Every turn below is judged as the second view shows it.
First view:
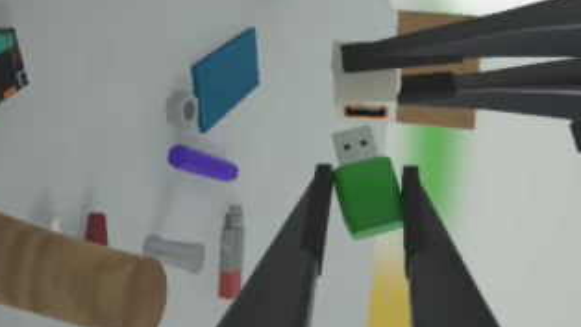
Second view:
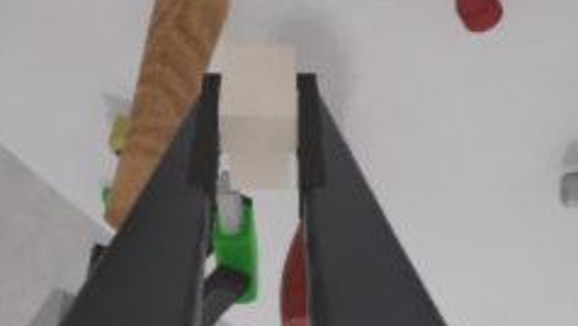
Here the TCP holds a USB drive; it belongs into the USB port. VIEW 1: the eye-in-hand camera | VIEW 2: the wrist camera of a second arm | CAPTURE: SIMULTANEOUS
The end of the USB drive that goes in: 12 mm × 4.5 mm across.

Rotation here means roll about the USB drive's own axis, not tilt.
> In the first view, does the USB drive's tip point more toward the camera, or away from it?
away
